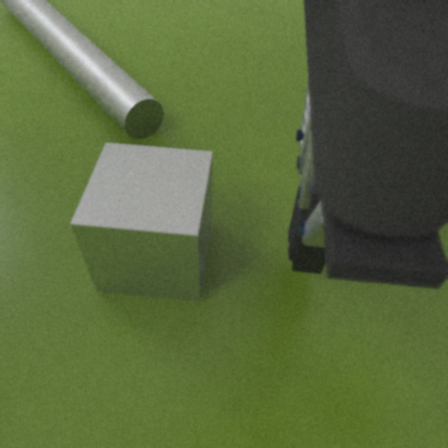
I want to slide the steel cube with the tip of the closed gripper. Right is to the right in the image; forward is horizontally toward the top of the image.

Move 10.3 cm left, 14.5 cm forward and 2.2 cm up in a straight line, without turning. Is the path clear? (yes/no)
yes
